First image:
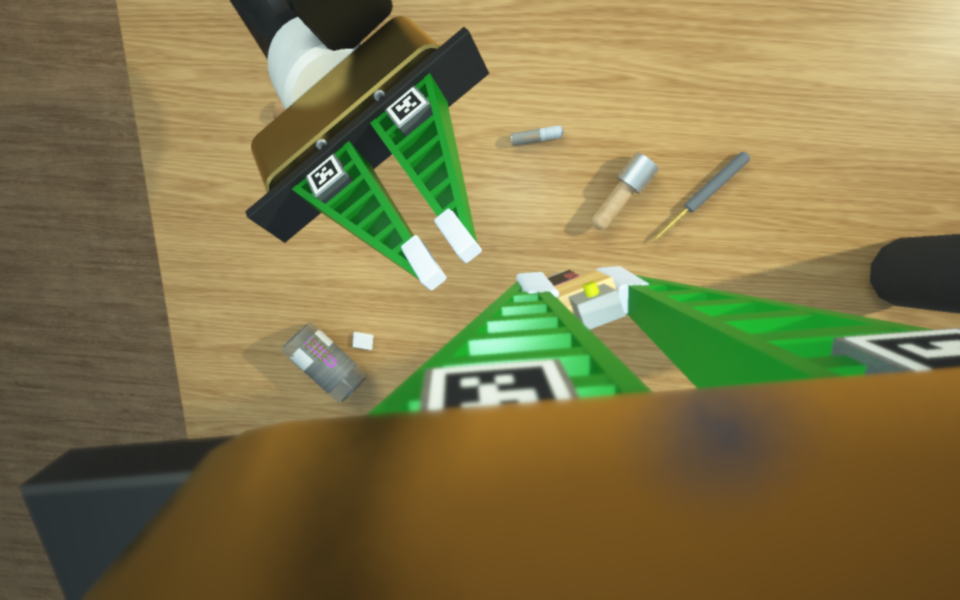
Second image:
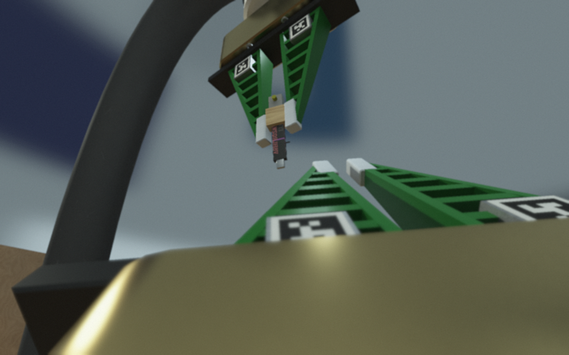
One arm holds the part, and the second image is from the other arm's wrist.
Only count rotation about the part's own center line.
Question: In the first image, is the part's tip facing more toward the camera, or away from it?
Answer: away

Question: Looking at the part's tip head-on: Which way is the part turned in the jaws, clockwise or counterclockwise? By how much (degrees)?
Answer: 18° clockwise
